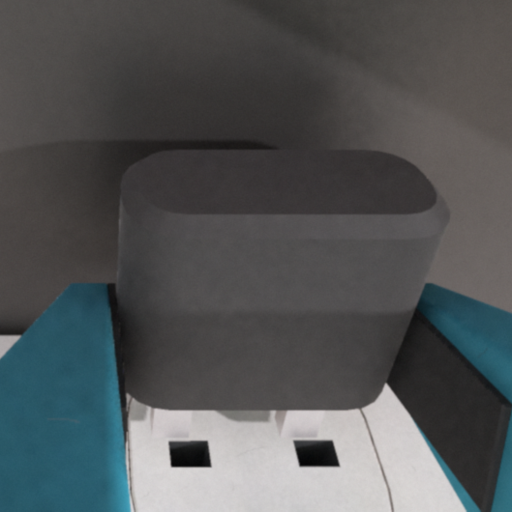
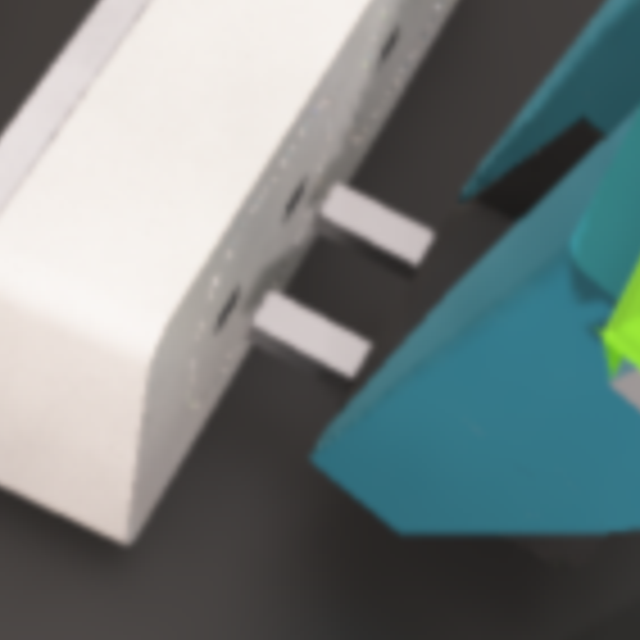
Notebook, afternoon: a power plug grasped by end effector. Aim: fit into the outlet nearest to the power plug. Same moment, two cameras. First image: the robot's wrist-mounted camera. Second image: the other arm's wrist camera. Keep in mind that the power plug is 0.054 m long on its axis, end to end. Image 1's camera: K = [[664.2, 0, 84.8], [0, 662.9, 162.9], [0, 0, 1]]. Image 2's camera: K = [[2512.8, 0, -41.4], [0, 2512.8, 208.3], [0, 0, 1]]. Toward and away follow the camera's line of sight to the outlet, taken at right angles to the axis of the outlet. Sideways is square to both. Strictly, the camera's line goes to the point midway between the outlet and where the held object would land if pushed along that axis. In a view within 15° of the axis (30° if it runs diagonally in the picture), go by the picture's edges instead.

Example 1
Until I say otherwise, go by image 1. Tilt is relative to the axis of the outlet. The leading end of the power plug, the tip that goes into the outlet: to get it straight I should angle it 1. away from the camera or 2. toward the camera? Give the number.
1
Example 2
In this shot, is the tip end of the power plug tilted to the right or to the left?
It's tilted to the right.
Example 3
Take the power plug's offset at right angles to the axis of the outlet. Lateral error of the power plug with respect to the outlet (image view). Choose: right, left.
Left
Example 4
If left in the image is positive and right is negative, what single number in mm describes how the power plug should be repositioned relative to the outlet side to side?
-4.6 mm
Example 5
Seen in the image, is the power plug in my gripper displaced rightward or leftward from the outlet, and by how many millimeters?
Leftward, 4.6 mm
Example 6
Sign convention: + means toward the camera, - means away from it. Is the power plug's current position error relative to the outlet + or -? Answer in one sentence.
The error is -.
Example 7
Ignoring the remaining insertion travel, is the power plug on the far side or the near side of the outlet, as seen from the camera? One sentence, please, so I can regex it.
It is on the far side.
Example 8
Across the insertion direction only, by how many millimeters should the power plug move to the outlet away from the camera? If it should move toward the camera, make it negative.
-1.2 mm
